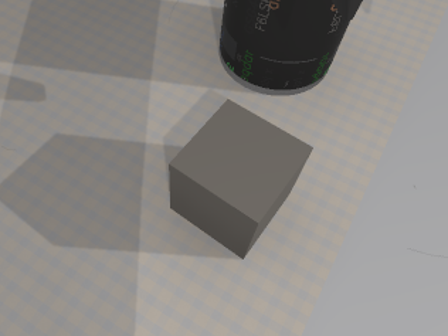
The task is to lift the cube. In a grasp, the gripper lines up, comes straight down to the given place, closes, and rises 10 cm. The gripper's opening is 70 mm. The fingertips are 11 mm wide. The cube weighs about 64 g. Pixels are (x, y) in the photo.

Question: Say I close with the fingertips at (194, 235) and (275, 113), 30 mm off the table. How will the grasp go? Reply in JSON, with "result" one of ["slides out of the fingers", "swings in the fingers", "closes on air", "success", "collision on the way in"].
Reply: {"result": "success"}
